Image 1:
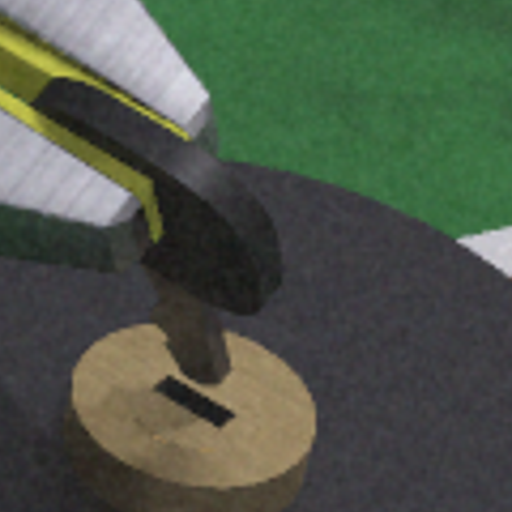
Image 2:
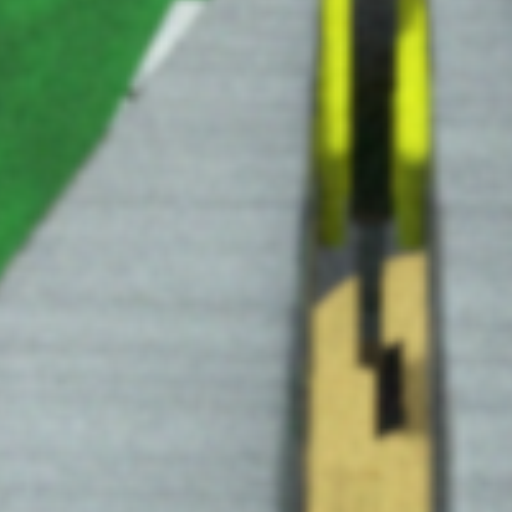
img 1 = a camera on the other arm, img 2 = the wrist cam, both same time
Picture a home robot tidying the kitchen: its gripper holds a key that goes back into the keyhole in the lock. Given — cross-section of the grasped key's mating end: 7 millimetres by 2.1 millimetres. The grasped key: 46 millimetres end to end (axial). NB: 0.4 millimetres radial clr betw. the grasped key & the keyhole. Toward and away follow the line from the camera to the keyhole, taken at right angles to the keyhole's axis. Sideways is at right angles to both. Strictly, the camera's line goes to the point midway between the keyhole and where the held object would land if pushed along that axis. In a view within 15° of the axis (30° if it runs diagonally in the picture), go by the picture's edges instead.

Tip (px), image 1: (197, 371)
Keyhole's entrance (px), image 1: (193, 401)
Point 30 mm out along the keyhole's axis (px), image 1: (252, 141)
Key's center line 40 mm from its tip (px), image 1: (145, 169)
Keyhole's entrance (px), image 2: (389, 389)
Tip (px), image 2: (370, 358)
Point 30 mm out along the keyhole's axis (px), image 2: (180, 167)
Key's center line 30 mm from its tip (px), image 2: (373, 76)
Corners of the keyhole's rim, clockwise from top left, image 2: (372, 349), (403, 338), (406, 431), (374, 441)
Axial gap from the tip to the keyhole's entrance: 4 mm
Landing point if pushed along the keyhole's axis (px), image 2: (396, 386)
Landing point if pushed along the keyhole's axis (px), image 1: (189, 405)
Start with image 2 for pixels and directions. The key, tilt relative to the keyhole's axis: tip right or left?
Left
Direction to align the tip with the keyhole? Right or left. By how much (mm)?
Left, 1 mm
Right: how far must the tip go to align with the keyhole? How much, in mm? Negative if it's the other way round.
-1
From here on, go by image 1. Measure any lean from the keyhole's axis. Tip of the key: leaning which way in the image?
Right
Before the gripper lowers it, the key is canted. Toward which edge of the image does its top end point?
Left
